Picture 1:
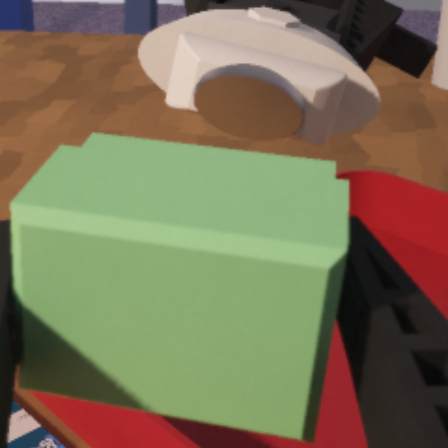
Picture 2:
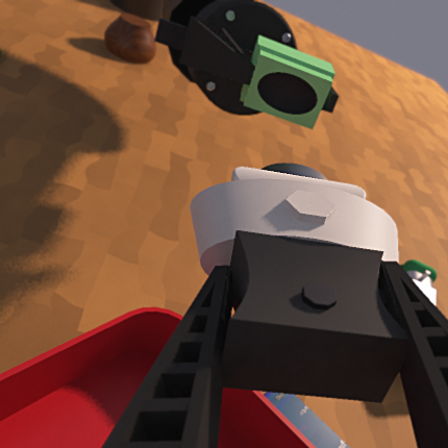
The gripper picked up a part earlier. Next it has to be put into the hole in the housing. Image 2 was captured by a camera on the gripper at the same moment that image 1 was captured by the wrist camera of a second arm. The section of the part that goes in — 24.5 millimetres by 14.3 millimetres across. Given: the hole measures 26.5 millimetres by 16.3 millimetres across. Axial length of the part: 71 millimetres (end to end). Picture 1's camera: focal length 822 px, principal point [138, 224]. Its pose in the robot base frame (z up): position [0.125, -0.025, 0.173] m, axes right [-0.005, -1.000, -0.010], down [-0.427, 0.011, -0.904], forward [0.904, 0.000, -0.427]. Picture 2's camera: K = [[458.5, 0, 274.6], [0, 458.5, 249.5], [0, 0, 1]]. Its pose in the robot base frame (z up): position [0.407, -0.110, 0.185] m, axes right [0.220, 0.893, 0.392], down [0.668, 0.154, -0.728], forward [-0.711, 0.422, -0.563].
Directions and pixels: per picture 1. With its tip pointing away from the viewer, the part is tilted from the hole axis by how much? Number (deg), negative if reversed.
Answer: -0.6

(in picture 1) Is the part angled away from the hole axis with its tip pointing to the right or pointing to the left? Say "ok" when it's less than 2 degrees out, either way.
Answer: ok

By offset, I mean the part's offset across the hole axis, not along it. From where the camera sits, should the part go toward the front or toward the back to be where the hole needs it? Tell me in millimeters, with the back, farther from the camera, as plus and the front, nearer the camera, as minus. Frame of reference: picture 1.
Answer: -6.7 mm

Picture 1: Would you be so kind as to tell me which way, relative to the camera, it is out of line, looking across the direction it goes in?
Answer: Away from the camera

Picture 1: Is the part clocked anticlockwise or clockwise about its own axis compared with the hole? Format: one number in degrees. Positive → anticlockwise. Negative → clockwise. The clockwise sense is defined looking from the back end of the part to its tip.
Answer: 9.1

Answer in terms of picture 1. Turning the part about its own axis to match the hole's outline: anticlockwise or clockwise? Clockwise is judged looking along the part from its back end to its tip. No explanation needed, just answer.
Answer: Clockwise

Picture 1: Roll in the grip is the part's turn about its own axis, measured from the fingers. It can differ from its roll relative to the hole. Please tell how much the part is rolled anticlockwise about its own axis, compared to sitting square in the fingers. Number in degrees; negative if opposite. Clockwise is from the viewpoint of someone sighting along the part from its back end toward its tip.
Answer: -13.0
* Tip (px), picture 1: [247, 108]
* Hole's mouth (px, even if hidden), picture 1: [205, 221]
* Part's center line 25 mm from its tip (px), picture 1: [258, 75]
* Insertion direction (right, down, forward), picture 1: [-0.23, 0.44, -0.87]
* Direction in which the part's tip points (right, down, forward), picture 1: [-0.22, 0.44, -0.87]
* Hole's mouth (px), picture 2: [287, 93]
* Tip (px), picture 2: [291, 183]
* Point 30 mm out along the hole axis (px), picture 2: [290, 119]
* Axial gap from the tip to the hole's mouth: 66.9 mm
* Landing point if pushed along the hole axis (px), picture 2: [285, 109]
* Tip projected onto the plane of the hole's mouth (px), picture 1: [191, 261]
